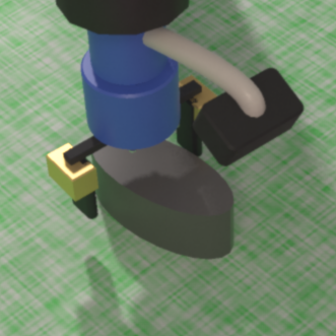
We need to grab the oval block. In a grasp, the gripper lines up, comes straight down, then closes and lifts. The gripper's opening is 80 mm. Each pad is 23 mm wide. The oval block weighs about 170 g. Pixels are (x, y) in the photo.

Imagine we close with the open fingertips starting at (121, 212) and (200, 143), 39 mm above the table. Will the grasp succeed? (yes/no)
yes
